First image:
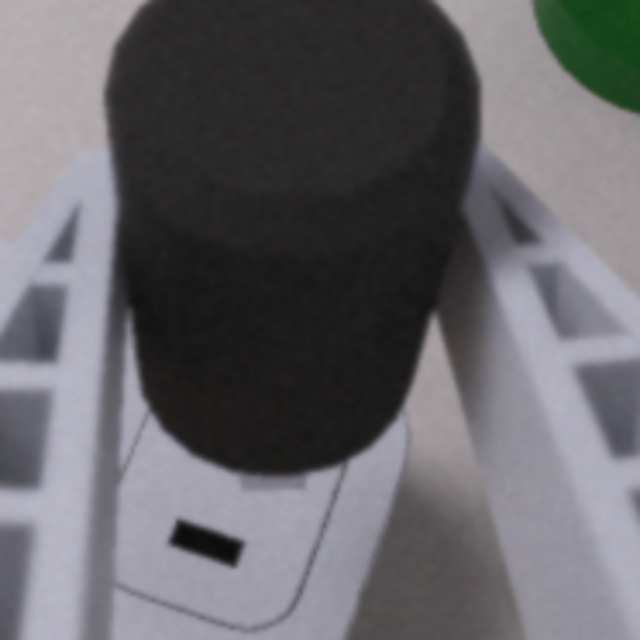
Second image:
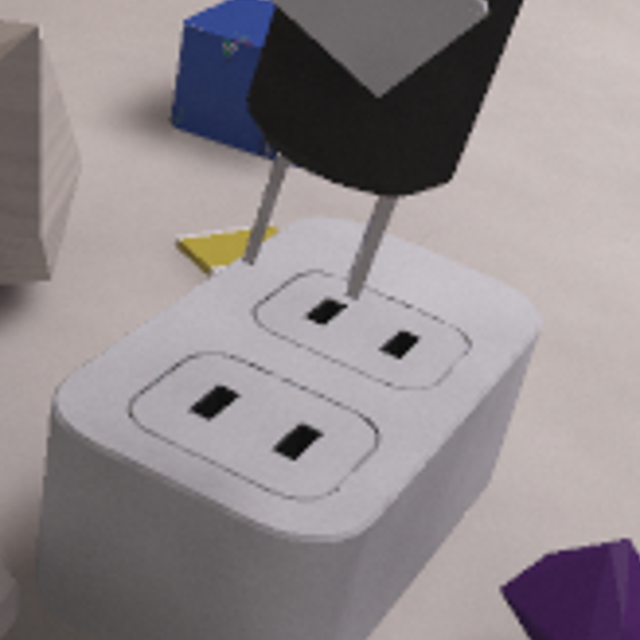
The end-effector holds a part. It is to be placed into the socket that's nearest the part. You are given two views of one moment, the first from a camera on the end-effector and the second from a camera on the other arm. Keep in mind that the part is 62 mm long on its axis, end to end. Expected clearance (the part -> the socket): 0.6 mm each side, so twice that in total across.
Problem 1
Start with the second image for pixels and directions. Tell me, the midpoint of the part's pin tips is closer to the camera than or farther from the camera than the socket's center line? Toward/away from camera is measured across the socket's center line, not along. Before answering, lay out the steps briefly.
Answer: Leading end at (301, 270), socket at (255, 421)
Gap along the axis ≈ 25.3 mm
Pushed straight in, it lands at (265, 442)
Its miss has a component of 18.2 px closer to the camera
Scale that way ≈ 4.33 px/mm
Offset = 18.2 / 4.33 = 4.2 mm
=> Closer
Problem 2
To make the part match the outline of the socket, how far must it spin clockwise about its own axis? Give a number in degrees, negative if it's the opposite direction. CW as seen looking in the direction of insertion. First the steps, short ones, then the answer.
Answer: Across its leading end, its midline runs from (244, 251) to (358, 290)
Matched to the socket, that would run from (251, 243) to (353, 299)
So it's rolled about 22° counterclockwise
=> 22
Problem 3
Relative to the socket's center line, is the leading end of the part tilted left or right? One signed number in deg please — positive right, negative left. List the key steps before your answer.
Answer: Leading end at (301, 270)
20 mm back along its center line: (355, 122)
If it were straight, that would be at (332, 116)
The difference has a component of 23.5 px right
At about 9.02 px/mm, that's 23.5 / 9.02 = 2.6 mm
Its back end leans asin(2.6 / 20) = 7° that way, so its leading end points left
=> -7
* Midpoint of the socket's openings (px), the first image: (225, 494)
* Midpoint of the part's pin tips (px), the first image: (269, 426)
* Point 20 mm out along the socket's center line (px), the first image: (227, 457)
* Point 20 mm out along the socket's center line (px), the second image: (282, 289)
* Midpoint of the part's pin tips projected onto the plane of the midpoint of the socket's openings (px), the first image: (261, 477)
